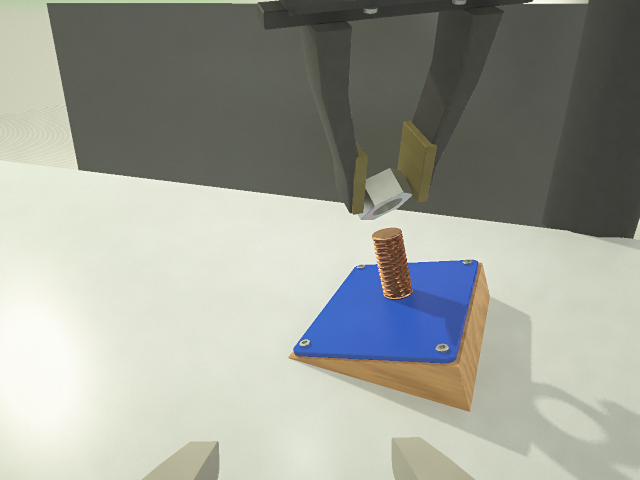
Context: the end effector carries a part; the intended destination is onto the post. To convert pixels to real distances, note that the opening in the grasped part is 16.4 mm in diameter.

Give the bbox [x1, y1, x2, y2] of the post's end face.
[372, 227, 400, 238]

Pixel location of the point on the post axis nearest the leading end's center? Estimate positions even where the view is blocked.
(381, 206)

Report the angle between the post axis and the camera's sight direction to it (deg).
71.1

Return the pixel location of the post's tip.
(386, 232)

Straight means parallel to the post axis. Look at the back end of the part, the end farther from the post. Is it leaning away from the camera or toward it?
Away

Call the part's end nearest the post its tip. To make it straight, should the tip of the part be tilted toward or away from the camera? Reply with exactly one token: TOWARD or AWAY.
AWAY

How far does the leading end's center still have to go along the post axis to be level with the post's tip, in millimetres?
14.2 mm

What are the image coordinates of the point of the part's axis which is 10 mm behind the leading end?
(378, 189)

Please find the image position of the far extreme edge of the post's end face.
(385, 228)

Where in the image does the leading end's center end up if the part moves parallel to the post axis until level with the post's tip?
(392, 233)

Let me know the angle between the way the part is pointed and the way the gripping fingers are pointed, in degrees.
59.9

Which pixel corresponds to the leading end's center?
(387, 207)

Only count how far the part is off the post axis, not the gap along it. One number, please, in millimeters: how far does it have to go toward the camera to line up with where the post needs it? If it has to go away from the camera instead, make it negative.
-3.4 mm

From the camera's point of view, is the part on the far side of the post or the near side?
The near side

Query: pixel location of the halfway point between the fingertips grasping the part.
(380, 193)

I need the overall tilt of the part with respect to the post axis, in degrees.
33.6
